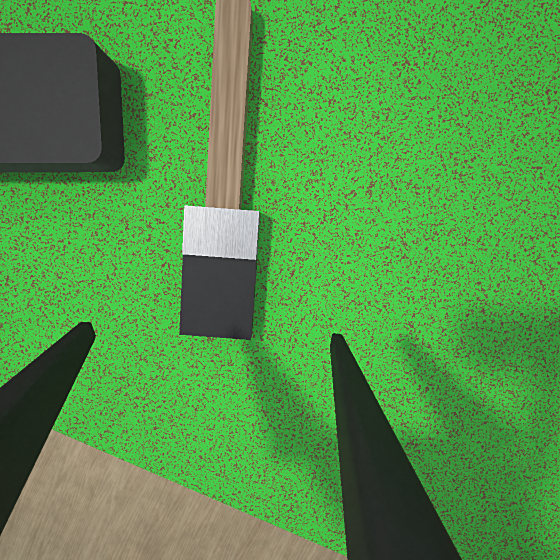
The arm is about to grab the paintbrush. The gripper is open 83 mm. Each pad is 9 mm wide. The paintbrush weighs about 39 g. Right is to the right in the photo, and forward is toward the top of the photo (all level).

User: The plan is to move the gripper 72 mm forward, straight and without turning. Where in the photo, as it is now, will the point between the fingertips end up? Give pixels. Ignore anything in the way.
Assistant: (208, 118)

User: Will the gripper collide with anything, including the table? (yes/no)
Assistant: no
